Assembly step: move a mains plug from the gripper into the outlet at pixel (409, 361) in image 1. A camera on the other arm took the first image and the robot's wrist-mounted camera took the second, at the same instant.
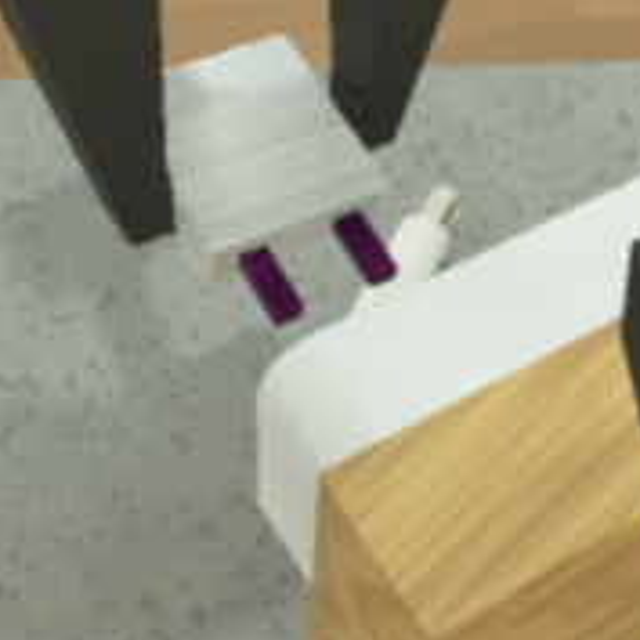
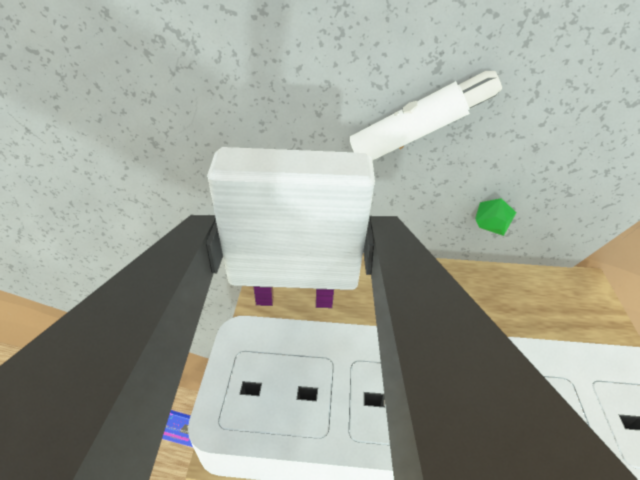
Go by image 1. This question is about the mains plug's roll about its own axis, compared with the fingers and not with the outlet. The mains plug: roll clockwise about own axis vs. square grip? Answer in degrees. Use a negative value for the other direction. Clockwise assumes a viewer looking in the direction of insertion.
0
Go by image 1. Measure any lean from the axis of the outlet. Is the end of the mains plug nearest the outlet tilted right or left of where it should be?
left
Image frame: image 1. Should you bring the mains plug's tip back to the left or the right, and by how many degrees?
The right, 3°
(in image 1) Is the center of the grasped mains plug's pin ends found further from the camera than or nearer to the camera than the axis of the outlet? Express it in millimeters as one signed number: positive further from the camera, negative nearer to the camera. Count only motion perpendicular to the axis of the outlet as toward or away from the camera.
+20.2
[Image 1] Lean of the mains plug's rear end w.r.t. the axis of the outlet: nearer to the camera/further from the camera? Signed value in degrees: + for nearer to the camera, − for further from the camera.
+2
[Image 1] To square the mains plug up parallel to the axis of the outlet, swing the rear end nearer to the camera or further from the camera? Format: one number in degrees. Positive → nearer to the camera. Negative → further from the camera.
-2
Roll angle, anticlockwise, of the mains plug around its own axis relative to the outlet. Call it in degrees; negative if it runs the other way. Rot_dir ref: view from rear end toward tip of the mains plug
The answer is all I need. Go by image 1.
+4
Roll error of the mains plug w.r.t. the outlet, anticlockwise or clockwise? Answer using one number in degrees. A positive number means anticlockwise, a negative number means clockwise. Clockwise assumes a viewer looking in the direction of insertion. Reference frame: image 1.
+4
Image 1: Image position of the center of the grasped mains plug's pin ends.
(339, 298)
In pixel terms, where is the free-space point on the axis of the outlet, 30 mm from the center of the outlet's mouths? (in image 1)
(322, 242)
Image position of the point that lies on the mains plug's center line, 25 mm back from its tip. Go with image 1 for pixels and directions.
(279, 207)
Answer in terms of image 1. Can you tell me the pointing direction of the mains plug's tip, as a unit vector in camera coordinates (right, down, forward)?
[0.50, 0.77, -0.41]
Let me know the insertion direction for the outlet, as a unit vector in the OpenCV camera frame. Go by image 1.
[0.52, 0.73, -0.44]
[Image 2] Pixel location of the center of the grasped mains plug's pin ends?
(294, 303)
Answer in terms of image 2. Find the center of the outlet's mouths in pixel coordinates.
(279, 391)
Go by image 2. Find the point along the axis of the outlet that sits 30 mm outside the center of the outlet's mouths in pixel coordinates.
(274, 347)
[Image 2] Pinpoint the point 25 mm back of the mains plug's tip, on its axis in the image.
(293, 258)
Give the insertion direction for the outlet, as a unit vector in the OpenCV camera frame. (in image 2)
[-0.02, 0.73, 0.68]
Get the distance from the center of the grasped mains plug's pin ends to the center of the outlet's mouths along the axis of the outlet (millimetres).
29.1
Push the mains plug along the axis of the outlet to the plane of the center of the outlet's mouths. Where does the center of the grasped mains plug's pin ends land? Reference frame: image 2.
(296, 346)
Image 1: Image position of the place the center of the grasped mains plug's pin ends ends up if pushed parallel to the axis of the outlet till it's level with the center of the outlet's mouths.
(418, 408)
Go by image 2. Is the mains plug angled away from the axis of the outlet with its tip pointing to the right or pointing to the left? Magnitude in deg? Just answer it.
1° left
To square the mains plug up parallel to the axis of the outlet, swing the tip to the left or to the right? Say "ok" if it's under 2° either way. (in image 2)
ok
